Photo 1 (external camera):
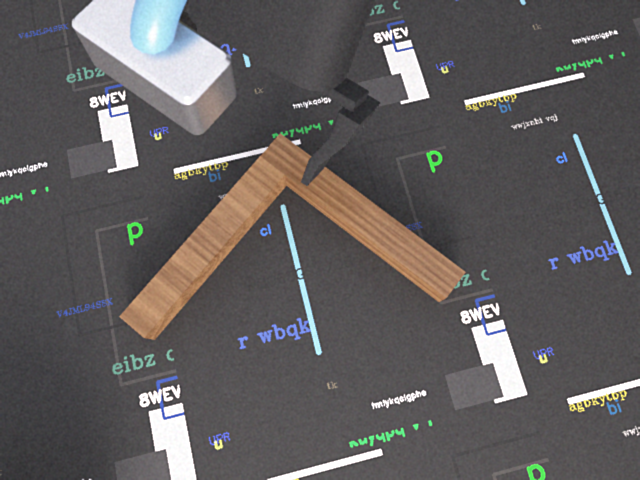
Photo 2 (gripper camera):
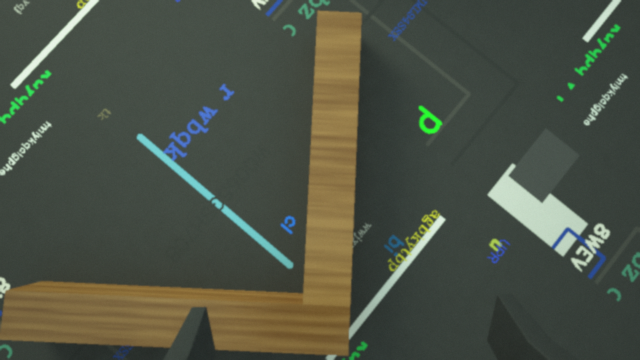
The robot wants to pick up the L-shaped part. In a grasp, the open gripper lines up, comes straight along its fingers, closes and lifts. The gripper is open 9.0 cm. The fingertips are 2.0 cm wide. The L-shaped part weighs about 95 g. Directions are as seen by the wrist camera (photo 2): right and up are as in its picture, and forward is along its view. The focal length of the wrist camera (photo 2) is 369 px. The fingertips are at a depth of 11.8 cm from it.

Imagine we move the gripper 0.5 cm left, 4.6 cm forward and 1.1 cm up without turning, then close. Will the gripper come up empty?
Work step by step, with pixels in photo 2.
Open fingertips: (229, 264) and (431, 255)
Their height above the table: 3.4 cm
Way in: clear.
Between the pads: nothing. They close 0.7 cm short of it.
Answer: Yes.

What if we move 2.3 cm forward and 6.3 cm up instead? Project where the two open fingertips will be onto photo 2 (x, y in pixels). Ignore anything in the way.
(229, 140) and (463, 131)

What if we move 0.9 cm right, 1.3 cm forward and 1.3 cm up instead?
(247, 278) and (500, 267)
